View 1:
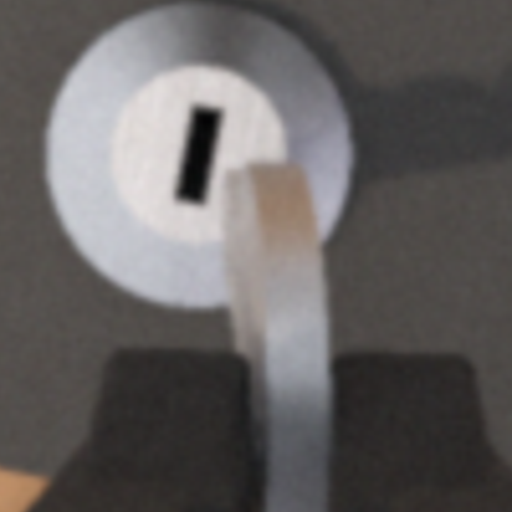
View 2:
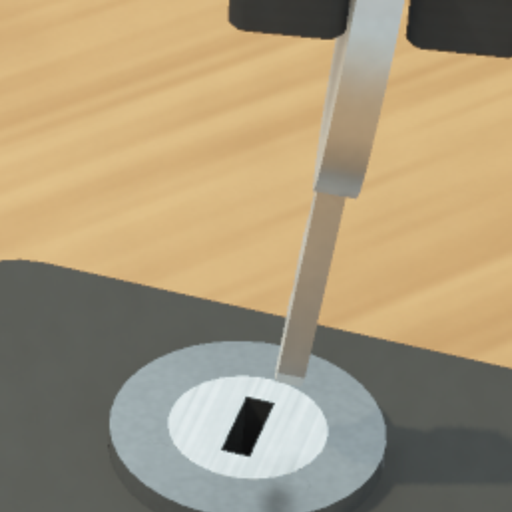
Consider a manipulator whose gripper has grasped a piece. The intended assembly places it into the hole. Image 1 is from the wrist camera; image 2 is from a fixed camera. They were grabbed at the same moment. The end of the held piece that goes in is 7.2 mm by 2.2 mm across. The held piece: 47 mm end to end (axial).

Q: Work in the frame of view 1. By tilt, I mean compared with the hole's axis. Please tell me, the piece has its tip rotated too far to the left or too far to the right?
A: Too far to the left.
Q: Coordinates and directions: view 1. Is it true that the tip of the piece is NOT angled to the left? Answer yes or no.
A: no
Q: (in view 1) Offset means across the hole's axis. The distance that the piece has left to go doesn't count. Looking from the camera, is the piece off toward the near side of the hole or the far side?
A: Far side
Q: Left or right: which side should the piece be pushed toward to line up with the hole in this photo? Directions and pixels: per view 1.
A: left
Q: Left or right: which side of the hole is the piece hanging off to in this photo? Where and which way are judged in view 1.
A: right
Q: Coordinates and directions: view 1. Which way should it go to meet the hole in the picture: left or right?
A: Left
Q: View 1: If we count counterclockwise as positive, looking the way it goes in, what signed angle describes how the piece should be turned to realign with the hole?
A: -11°
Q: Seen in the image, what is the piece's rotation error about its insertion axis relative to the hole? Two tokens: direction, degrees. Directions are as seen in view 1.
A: anticlockwise 11
